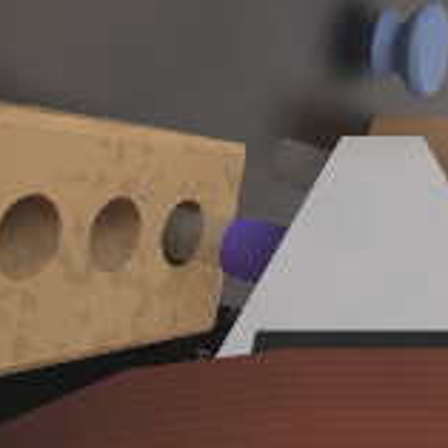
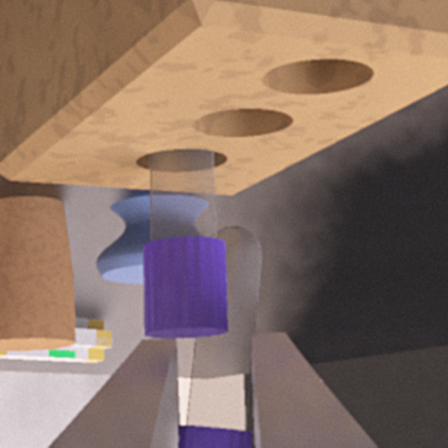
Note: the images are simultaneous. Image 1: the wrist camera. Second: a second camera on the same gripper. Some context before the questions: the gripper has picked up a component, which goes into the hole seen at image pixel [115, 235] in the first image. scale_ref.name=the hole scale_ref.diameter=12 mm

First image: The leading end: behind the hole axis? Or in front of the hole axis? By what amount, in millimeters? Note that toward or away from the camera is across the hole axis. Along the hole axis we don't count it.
32.9 mm behind
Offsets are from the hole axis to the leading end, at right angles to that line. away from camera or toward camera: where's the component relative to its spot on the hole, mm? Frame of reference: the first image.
away from camera, 32.9 mm
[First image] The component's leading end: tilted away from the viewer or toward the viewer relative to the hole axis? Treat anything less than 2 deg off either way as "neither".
toward
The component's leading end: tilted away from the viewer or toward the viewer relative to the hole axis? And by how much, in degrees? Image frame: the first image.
5 deg toward
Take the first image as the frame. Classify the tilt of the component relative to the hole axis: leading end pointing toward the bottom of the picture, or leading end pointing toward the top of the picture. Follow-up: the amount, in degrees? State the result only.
7 deg up
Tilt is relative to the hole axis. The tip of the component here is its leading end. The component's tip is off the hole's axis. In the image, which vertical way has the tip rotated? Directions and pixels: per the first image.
Up
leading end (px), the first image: x=269, y=155
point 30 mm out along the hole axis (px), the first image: x=284, y=278
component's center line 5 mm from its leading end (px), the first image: x=292, y=162
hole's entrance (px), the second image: x=243, y=123
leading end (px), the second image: x=235, y=227
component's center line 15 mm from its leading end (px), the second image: x=225, y=332
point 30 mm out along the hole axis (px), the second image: x=255, y=387
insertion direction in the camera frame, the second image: [-0.05, -0.93, 0.36]
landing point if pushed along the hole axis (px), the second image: x=234, y=196
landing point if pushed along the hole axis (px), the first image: x=249, y=151
